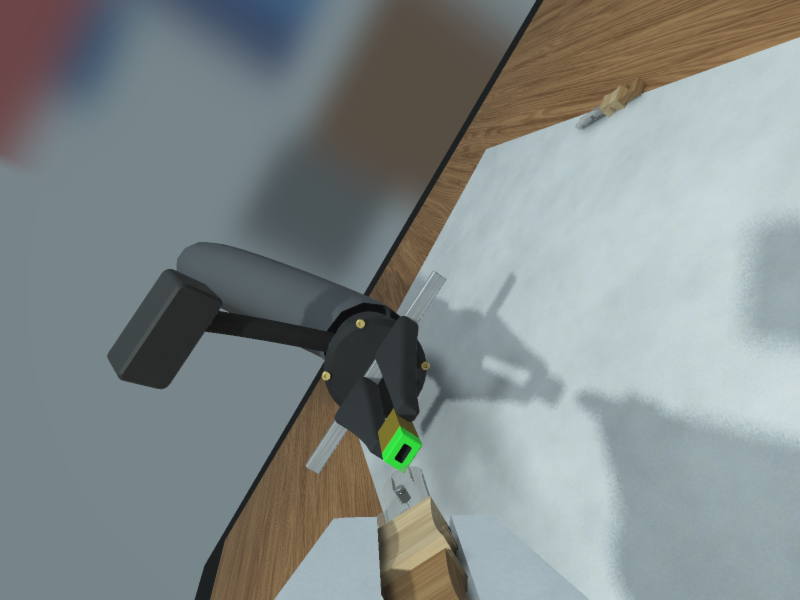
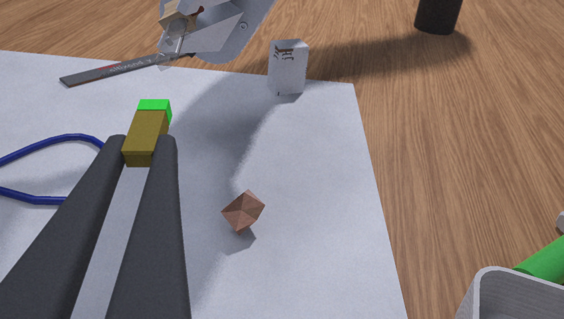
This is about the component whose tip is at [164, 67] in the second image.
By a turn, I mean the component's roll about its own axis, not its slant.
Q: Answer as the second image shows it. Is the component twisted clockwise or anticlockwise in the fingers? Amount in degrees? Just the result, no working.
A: clockwise, 32°

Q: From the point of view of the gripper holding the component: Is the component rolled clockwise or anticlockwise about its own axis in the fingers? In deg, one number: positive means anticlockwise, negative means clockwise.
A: 32

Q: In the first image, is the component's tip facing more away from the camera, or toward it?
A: away
